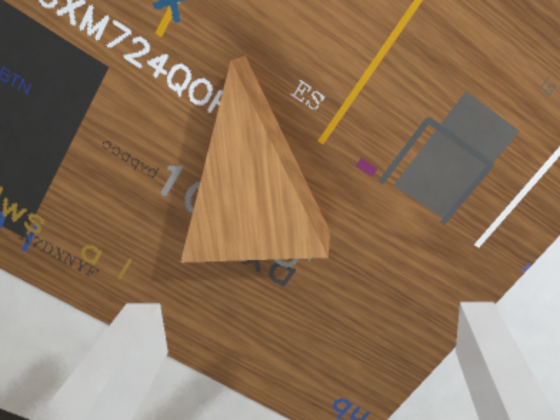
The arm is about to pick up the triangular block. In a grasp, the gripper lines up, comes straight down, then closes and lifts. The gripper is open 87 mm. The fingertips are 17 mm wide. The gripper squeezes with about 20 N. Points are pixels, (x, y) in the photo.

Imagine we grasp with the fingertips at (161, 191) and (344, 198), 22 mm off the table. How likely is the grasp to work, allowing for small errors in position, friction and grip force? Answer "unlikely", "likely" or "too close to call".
likely
